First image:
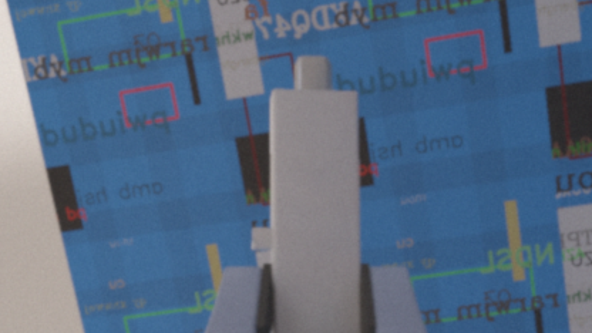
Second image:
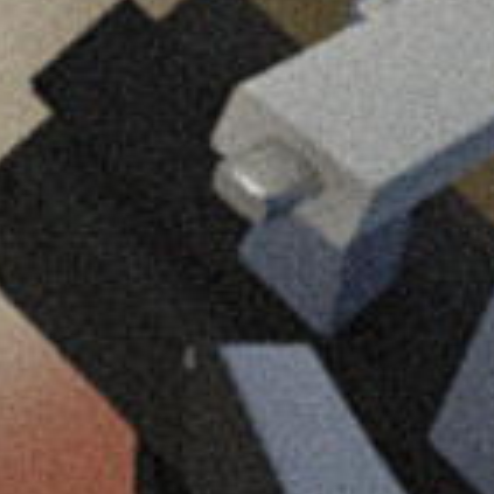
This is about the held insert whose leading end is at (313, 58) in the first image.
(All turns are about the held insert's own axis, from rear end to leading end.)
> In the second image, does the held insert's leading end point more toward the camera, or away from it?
Toward
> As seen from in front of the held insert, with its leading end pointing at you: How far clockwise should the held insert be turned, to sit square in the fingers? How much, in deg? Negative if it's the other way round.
7
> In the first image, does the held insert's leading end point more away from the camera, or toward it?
Away
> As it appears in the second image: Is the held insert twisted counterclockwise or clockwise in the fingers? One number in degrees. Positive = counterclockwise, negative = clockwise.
7
